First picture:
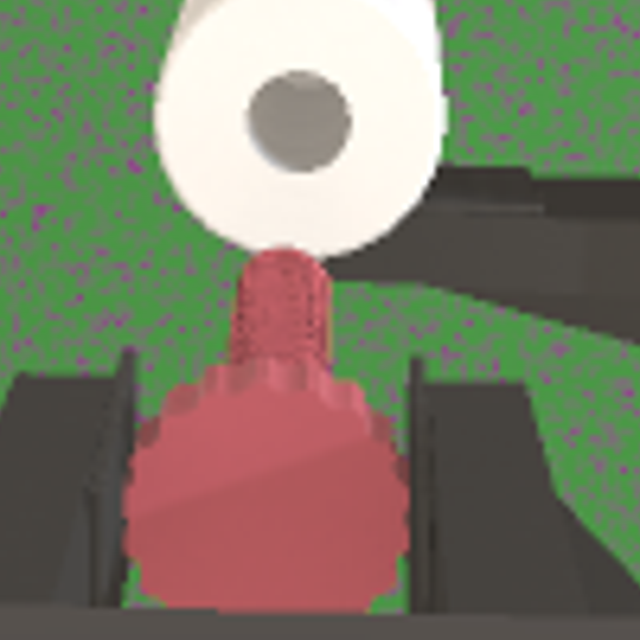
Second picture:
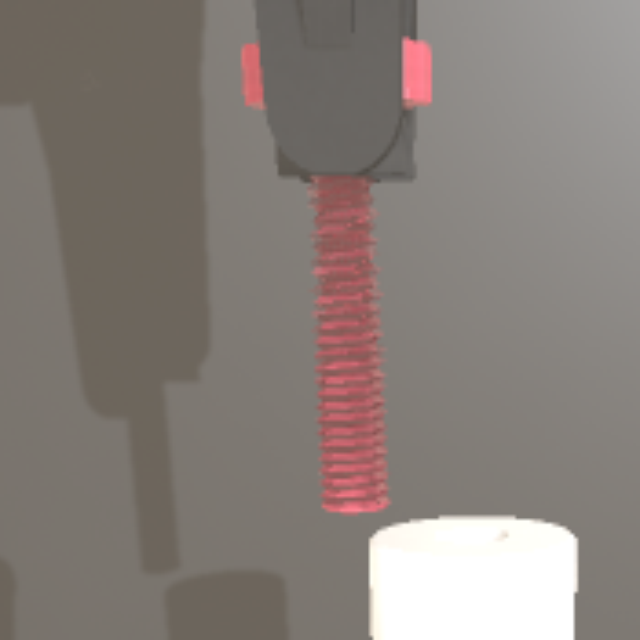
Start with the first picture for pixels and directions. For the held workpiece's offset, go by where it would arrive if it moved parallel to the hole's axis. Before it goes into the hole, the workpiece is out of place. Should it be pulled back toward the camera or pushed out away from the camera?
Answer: Pulled back
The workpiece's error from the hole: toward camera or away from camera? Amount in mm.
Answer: Away from camera, 10.0 mm.
